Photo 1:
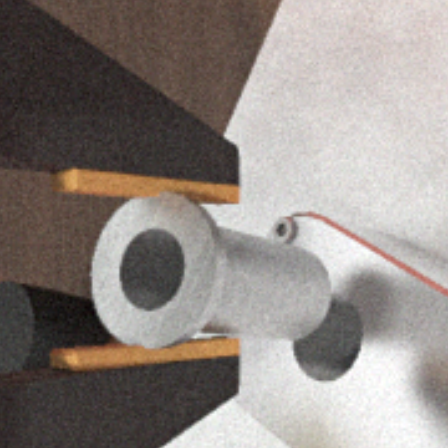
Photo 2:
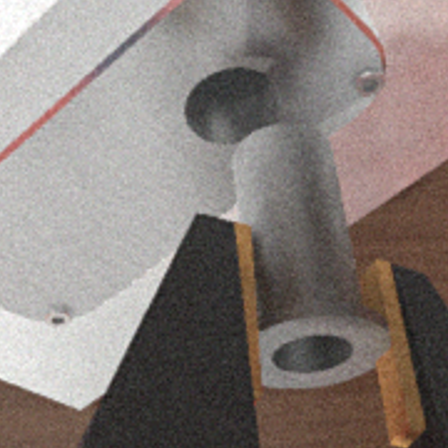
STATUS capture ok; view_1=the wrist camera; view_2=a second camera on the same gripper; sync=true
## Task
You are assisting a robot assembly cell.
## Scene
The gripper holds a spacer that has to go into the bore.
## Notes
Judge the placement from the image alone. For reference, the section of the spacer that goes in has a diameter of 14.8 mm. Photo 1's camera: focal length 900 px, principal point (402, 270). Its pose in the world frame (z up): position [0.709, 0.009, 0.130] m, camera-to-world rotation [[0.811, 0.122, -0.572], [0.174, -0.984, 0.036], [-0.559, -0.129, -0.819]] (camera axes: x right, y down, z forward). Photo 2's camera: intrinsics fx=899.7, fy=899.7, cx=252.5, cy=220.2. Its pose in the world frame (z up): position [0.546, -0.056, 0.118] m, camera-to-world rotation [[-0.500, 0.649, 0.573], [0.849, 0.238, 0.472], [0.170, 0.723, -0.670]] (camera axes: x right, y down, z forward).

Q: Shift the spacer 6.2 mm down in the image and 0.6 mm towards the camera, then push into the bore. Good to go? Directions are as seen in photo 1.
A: No. Tilt the spacer's tail end 9° away from the camera, pivoting on its leading end. Then make that move, and slide it straight in.
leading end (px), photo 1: (290, 293)
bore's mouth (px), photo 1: (326, 336)
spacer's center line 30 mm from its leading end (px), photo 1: (164, 271)
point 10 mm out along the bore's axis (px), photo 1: (286, 332)
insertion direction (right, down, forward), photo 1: [0.56, 0.13, 0.82]
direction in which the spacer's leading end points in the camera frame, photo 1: [0.43, 0.12, 0.90]
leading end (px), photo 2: (282, 156)
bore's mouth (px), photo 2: (233, 107)
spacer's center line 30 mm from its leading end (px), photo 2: (310, 337)
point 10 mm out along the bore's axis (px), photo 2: (244, 151)
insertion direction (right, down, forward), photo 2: [-0.17, -0.72, 0.67]
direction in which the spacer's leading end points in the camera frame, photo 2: [-0.10, -0.81, 0.57]
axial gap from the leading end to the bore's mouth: 9.6 mm
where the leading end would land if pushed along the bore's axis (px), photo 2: (270, 115)
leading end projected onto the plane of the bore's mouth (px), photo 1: (328, 299)

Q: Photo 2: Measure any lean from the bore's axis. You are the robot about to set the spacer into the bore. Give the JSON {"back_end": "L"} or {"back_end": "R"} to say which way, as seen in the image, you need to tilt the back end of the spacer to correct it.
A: {"back_end": "R"}

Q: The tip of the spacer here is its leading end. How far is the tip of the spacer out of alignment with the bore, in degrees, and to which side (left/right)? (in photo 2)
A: 5 degrees, right

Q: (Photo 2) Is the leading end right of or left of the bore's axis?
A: right

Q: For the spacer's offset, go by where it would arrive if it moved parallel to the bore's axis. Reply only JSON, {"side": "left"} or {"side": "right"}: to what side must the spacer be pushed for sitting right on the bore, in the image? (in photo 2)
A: {"side": "left"}
